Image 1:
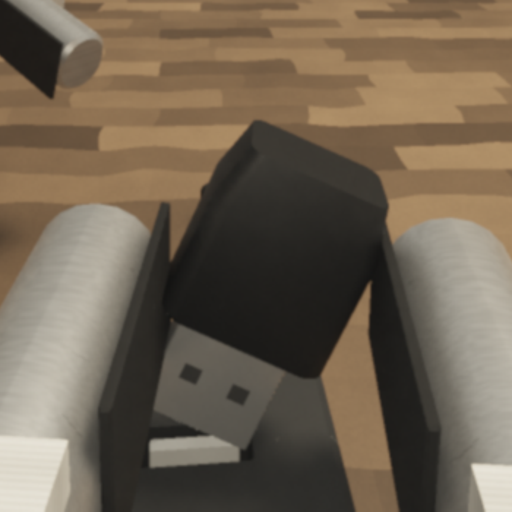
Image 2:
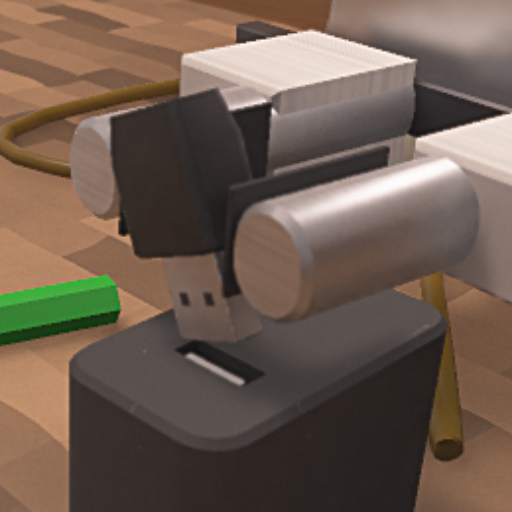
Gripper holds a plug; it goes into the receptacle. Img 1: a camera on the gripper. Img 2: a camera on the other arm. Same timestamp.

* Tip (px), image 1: (194, 411)
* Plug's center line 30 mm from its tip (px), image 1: (314, 169)
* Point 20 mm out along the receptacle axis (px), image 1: (194, 276)
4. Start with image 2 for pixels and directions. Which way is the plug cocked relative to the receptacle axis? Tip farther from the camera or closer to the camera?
Closer
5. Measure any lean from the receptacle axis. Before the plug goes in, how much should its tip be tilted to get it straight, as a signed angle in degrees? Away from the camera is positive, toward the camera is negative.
+16°
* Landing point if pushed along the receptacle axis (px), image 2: (219, 361)
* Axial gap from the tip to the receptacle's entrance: 4 mm
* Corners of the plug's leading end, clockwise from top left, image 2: (180, 339), (206, 329), (263, 332), (236, 343)
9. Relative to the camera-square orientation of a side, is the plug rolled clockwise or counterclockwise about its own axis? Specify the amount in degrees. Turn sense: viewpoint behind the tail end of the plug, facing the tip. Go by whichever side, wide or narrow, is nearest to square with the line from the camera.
Counterclockwise, 35 degrees
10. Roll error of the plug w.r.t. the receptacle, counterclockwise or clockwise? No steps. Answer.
Clockwise
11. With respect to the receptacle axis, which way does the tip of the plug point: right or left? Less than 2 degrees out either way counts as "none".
Right
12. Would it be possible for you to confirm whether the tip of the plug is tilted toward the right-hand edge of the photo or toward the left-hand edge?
It is tilted toward the right-hand edge.
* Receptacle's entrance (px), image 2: (219, 361)
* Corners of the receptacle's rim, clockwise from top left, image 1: (138, 428), (249, 420), (254, 460), (135, 468)
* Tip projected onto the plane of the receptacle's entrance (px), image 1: (194, 443)
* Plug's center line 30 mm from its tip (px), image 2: (163, 109)
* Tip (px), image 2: (220, 336)
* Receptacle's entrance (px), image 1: (194, 443)
